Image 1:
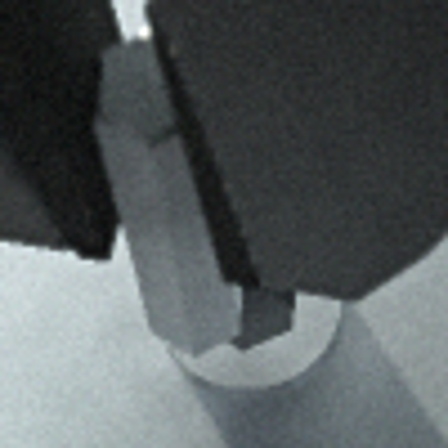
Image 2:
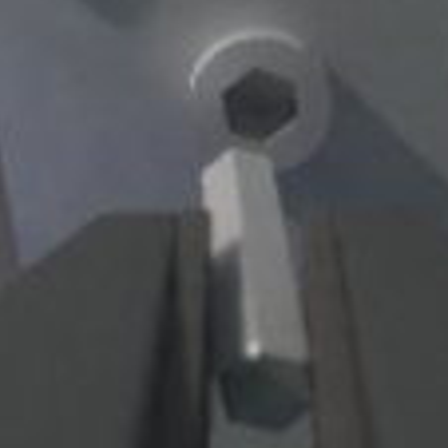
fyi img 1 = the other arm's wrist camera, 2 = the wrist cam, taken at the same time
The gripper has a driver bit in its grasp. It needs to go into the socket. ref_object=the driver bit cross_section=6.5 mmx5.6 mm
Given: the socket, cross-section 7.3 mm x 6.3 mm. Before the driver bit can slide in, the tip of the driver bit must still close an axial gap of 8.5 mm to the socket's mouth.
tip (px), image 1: (196, 310)
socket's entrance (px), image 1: (248, 300)
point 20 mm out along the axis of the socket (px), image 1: (227, 199)
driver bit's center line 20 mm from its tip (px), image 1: (175, 205)
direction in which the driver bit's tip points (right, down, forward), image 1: [0.19, 0.27, 0.94]
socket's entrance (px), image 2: (260, 106)
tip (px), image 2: (240, 182)
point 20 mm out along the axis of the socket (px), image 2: (269, 185)
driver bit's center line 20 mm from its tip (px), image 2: (252, 277)
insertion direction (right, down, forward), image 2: [-0.02, -0.16, 0.99]
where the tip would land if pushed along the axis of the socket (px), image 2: (238, 149)
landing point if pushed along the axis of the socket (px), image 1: (206, 348)
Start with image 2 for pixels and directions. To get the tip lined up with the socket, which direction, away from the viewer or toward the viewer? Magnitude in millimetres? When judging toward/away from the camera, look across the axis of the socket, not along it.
3.7 mm toward
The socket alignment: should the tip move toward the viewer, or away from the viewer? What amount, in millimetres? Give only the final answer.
3.7 mm toward
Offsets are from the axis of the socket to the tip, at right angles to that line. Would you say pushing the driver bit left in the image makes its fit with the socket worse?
Yes
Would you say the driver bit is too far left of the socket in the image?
Yes
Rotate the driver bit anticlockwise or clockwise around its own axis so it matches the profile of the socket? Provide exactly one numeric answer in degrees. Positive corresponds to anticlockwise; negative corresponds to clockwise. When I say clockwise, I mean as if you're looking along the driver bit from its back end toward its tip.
-4
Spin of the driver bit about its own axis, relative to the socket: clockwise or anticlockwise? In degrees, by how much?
4 degrees anticlockwise
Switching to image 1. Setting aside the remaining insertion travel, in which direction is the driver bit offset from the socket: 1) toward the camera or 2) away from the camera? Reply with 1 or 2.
1
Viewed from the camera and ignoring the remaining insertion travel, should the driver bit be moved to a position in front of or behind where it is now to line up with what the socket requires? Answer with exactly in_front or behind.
behind
